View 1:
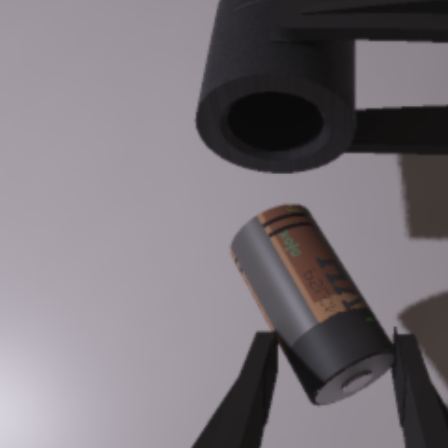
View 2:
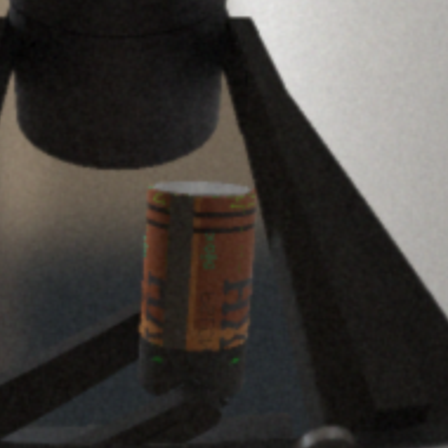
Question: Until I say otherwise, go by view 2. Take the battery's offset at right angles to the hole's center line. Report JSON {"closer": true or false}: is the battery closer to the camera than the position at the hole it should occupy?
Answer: {"closer": false}
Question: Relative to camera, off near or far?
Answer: Far
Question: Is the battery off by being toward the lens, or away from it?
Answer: Away from the lens, 2 mm.
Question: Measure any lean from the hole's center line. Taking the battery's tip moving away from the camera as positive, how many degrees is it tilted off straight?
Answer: 30°
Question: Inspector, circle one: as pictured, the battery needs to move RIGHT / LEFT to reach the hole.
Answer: Left
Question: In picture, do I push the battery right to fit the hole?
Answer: No
